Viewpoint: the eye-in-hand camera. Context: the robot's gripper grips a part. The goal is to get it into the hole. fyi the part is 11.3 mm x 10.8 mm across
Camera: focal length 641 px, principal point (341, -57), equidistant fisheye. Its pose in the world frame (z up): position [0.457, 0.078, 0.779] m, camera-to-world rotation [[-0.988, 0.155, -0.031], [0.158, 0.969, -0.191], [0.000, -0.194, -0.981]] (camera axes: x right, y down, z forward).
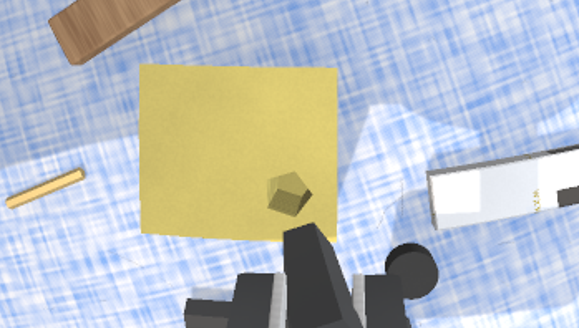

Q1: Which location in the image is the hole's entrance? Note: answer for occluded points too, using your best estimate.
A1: (287, 194)

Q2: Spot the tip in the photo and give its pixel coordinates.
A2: (305, 246)

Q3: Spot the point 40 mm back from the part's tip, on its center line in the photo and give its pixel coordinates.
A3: (318, 311)

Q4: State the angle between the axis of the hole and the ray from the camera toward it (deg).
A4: 12.3°

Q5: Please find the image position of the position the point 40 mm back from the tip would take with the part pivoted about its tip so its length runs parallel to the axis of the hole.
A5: (291, 312)

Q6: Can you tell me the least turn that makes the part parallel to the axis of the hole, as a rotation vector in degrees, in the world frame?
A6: [1, 6, 0]

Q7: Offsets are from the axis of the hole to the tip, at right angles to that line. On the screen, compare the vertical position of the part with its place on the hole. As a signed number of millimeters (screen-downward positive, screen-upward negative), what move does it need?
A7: -7 mm

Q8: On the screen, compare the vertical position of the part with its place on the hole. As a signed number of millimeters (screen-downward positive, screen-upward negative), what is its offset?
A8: +7 mm

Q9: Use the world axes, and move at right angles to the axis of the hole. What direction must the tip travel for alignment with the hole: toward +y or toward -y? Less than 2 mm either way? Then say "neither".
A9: -y

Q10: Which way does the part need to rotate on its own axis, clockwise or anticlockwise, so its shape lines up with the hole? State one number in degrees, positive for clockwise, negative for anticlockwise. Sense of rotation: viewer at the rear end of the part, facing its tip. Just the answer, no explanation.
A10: 0.0

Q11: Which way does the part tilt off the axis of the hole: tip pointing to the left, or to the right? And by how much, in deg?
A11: left, 6.2°

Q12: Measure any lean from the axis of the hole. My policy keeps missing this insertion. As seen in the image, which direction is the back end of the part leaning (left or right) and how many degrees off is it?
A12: Right, 6.2 degrees

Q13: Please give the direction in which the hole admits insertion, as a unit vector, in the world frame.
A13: [0.00, 0.00, -1.00]

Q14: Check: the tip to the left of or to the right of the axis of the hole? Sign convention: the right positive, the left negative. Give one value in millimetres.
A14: 6

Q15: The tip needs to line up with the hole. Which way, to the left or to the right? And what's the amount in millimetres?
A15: left, 6 mm
